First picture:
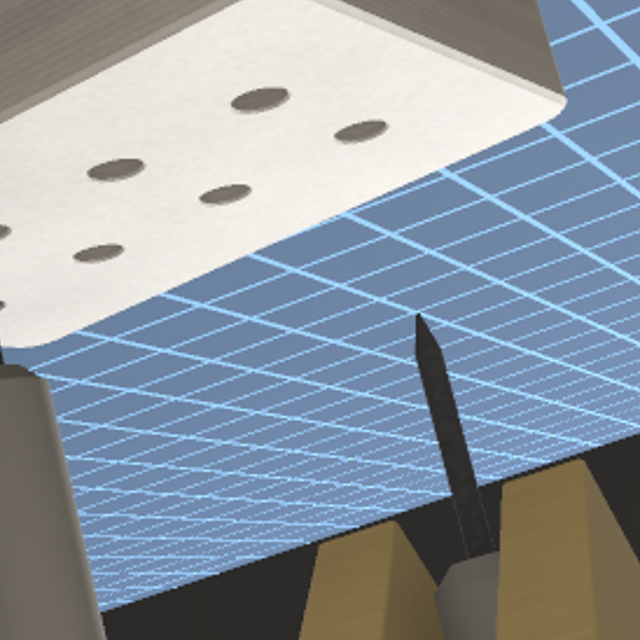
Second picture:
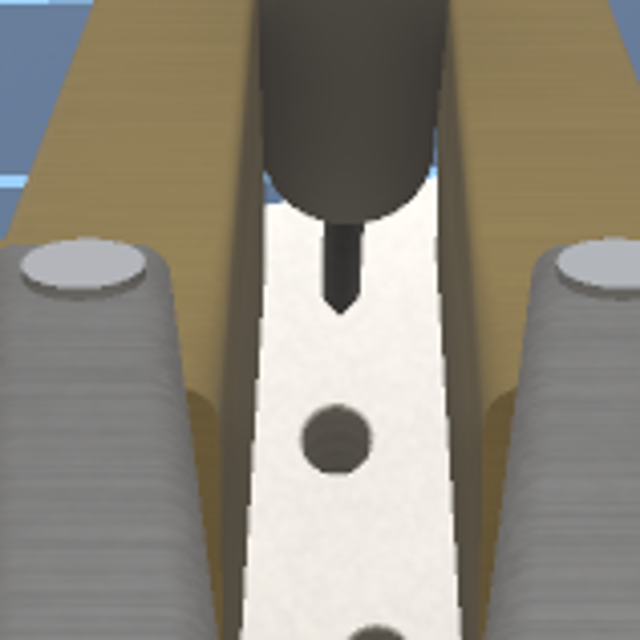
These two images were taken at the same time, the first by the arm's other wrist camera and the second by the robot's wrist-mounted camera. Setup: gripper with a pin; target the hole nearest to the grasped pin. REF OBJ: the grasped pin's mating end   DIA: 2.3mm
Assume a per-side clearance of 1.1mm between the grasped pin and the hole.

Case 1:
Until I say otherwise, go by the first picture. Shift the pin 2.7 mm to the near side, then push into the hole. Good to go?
Not yet. Tilt the pin's tail end 2.4° to the near side, pivoting on its tip. Then make that move, and slide it straight in.
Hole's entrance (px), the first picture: (360, 132)
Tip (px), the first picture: (417, 313)
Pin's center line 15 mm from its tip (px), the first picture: (462, 481)
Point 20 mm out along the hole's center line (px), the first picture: (420, 350)
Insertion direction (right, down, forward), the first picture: [-0.27, -0.94, 0.22]
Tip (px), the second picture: (339, 313)
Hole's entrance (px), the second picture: (336, 440)
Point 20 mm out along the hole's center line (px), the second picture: (335, 334)
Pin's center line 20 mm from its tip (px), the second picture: (346, 173)
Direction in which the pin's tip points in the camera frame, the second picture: [-0.02, 0.44, 0.90]
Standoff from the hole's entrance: 16.2 mm
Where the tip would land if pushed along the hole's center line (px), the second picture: (340, 400)
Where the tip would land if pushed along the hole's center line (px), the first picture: (370, 140)
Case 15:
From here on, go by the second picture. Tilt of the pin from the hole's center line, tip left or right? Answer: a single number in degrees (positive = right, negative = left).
-1.2
